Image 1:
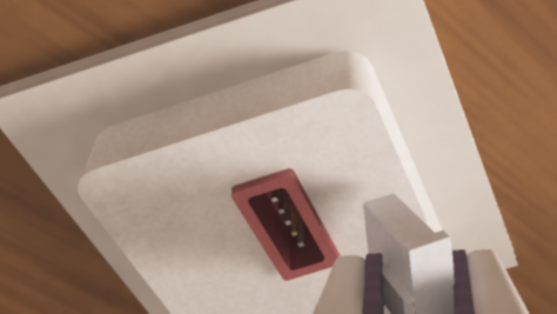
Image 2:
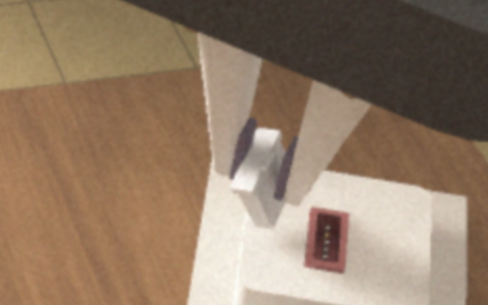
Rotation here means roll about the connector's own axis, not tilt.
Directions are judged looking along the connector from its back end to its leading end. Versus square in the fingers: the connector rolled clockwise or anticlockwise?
anticlockwise
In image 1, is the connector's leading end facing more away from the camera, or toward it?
away
